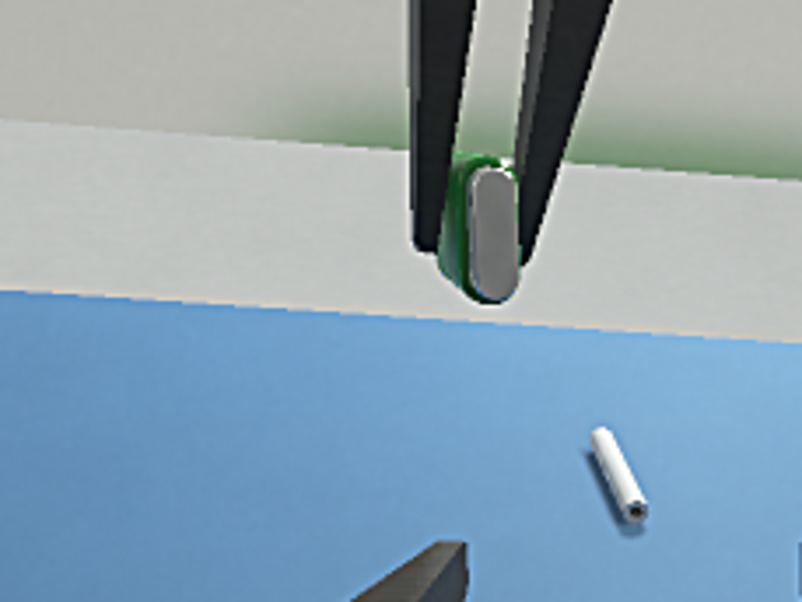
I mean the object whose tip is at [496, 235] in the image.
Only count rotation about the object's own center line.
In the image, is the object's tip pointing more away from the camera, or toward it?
Toward
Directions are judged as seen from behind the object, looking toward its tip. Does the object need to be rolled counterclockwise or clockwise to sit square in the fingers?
Counterclockwise
